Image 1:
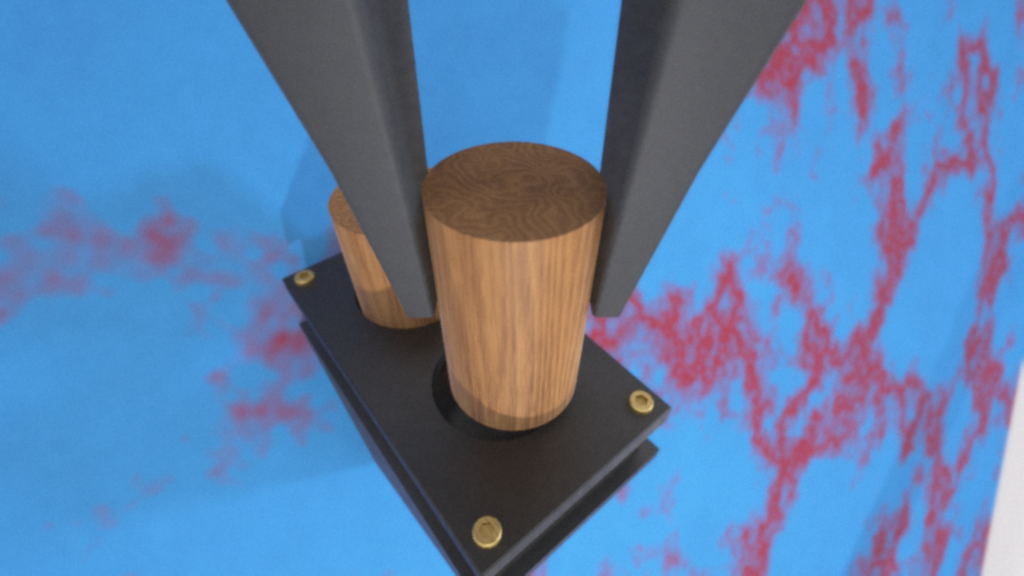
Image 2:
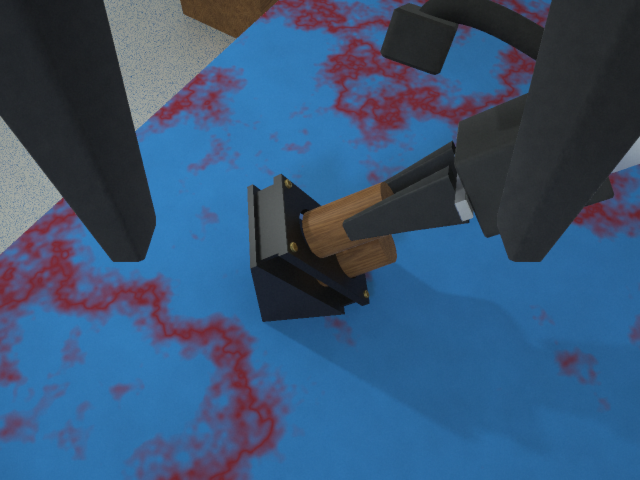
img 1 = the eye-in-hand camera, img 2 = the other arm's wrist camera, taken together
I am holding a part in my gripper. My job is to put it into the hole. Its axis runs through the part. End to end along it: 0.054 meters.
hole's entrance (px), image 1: (498, 379)
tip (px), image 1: (512, 373)
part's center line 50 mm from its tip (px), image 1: (514, 204)
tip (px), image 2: (315, 234)
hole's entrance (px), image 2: (313, 232)
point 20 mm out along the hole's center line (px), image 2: (340, 222)
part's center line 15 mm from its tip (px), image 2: (335, 227)
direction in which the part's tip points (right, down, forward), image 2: [-0.86, 0.32, 0.40]
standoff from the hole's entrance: 2.1 mm
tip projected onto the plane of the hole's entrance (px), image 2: (312, 235)
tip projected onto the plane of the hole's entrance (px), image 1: (512, 378)

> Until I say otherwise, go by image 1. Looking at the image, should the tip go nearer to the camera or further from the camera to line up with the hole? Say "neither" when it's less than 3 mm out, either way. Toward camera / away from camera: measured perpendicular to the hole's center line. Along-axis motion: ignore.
neither

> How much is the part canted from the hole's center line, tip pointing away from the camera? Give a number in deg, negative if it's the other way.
-1.9

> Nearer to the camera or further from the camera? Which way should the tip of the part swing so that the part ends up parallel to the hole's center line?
further

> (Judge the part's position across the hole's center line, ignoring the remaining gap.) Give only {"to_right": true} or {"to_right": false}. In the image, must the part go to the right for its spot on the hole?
{"to_right": false}
